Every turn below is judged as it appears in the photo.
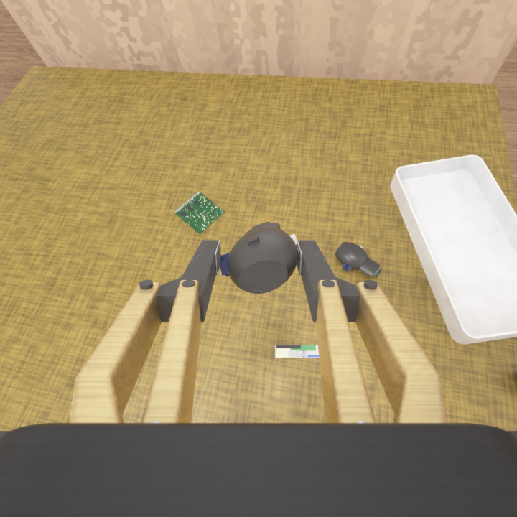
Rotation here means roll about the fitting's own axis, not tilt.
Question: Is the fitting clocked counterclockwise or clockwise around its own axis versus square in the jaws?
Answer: Counterclockwise
